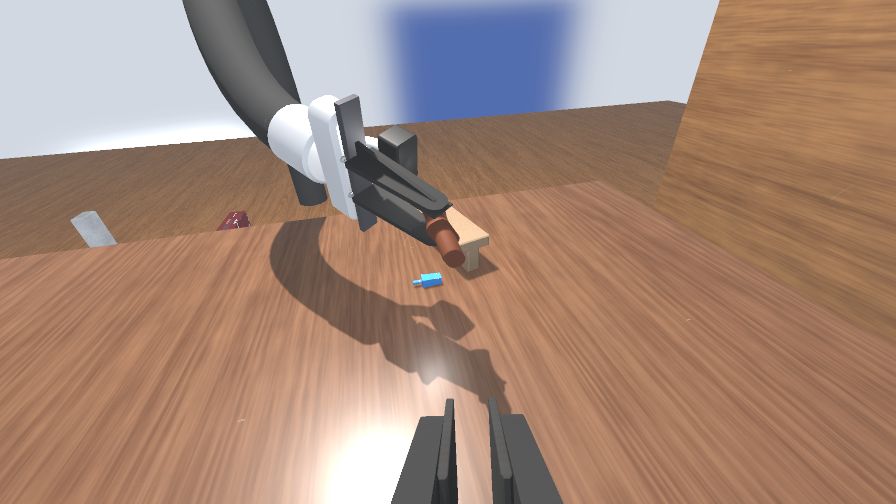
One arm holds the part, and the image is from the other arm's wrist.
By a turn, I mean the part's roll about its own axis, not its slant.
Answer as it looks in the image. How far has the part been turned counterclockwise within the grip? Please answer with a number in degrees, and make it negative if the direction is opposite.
+29

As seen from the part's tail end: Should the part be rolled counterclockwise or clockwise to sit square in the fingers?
Counterclockwise
